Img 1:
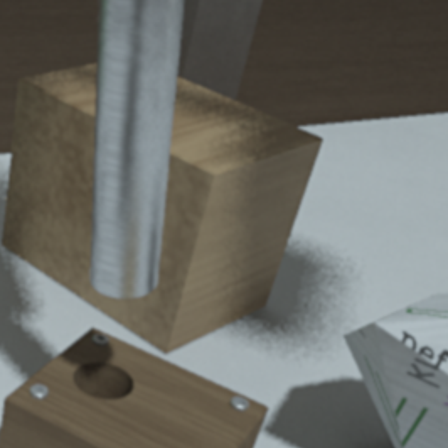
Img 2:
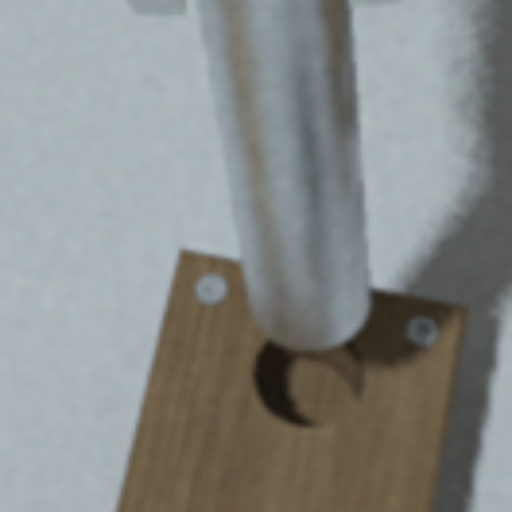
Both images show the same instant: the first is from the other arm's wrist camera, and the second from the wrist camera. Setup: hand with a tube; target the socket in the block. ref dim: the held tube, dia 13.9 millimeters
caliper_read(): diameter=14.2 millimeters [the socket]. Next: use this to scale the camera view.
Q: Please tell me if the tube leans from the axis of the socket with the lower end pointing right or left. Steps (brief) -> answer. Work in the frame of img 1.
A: Lower end at (123, 279)
50 mm back along its center line: (139, 25)
If it were straight, that would be at (179, 21)
The difference has a component of 37.4 px left
At about 5.96 px/mm, that's 37.4 / 5.96 = 6.3 mm
Its back end leans asin(6.3 / 50) = 7° that way, so its lower end points right
Final answer: Right
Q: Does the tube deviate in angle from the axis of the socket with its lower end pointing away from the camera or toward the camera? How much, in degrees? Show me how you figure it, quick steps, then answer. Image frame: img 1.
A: If it were straight, the tube would be seen about 61° from end-on
It's seen about 57° from end-on
Its back end leans 61 - 57 = 4° toward the camera, so its lower end points away from the camera
Final answer: 4 degrees away
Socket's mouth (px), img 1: (103, 380)
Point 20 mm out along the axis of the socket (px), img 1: (119, 306)
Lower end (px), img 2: (310, 296)
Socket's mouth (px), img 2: (309, 375)
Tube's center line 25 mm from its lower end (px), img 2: (296, 185)
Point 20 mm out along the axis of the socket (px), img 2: (317, 319)
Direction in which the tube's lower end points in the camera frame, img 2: [0.04, 0.53, 0.85]
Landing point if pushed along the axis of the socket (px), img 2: (299, 374)
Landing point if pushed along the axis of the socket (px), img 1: (101, 383)
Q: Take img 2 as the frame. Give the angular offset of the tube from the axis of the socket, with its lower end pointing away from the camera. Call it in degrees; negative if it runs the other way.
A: -5
